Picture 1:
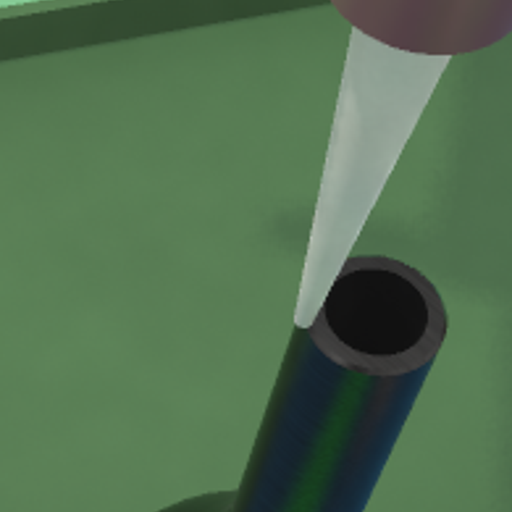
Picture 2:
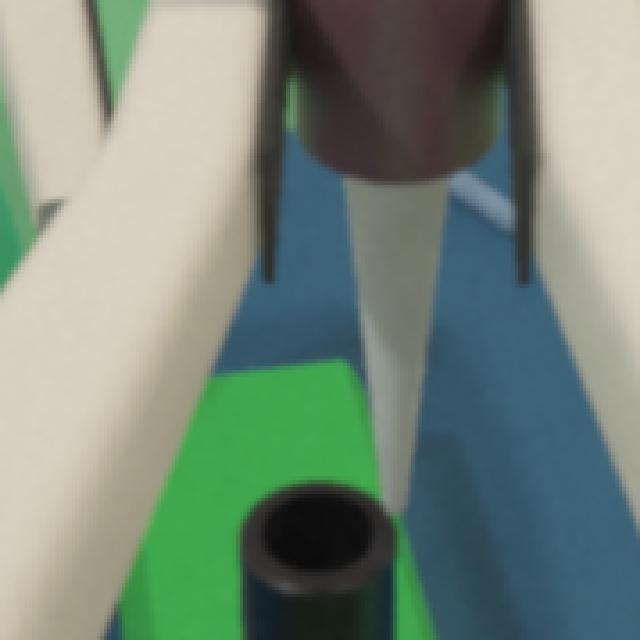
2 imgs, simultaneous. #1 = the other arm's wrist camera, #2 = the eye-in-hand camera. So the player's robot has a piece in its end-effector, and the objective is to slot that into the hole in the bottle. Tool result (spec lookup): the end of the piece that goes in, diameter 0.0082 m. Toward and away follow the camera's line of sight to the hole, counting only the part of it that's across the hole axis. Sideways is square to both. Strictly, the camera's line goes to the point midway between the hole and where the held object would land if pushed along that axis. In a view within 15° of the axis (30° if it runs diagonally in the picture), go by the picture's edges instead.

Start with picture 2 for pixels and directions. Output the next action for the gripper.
Swing the piece's top 3° away from the camera, pivoting on its tip. Move the piece 6.1 mm left and 2.7 mm towards the camera. Then push it straight in.
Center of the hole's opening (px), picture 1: [376, 311]
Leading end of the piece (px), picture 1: [303, 320]
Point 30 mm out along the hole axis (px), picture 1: [473, 72]
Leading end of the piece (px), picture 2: [394, 506]
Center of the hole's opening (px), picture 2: [318, 532]
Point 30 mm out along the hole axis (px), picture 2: [315, 228]
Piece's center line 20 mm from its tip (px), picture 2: [395, 319]
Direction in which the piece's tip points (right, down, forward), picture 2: [-0.01, 0.84, 0.54]
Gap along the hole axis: 0.2 mm
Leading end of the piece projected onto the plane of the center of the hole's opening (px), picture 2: [394, 508]
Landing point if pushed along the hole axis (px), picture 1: [302, 321]
